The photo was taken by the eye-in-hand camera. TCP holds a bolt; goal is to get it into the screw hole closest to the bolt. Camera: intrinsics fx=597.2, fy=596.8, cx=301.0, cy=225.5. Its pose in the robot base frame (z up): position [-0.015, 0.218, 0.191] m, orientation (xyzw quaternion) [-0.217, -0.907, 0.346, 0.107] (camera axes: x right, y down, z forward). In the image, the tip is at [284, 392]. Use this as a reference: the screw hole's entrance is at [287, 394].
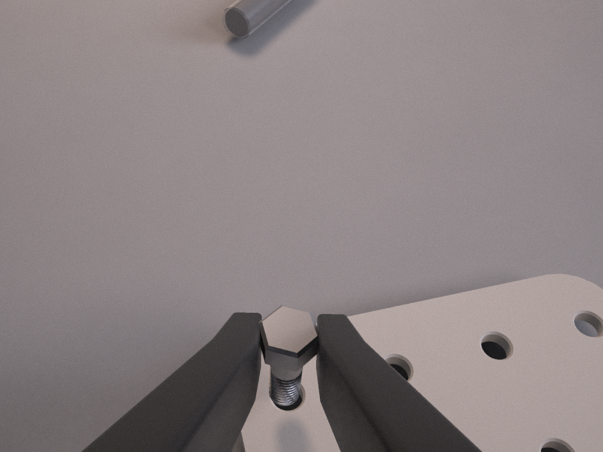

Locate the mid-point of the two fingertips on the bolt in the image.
[289, 342]
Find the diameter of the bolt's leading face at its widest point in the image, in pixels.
30
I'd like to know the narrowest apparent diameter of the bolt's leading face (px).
27
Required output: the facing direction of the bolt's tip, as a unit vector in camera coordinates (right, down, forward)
[-0.06, 0.70, 0.72]
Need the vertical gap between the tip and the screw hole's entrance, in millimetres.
6.4
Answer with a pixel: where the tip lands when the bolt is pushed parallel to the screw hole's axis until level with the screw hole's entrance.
[283, 403]
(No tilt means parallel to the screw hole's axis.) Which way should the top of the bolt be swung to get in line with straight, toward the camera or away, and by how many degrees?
Toward the camera, 2°
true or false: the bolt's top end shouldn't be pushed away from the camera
true
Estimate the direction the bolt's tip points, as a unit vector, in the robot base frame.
[0.03, 0.02, -1.00]
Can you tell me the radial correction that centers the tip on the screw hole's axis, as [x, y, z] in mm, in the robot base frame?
[-2.1, -1.8, 0.0]
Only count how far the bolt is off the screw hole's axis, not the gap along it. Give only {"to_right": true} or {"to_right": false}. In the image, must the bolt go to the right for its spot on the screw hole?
{"to_right": true}
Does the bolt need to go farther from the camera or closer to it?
Farther from the camera, by 2.6 mm.
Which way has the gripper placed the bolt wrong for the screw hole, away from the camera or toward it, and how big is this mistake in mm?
Toward the camera, 2.6 mm.
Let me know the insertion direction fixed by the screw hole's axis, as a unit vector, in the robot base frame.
[0.00, 0.00, -1.00]
